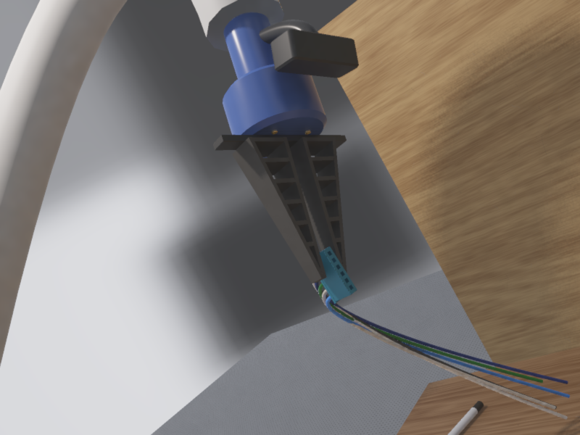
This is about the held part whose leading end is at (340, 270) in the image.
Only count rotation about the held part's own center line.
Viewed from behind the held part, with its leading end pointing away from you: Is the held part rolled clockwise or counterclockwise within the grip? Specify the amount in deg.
Clockwise, 18 deg

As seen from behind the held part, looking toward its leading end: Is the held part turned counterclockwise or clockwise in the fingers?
Clockwise
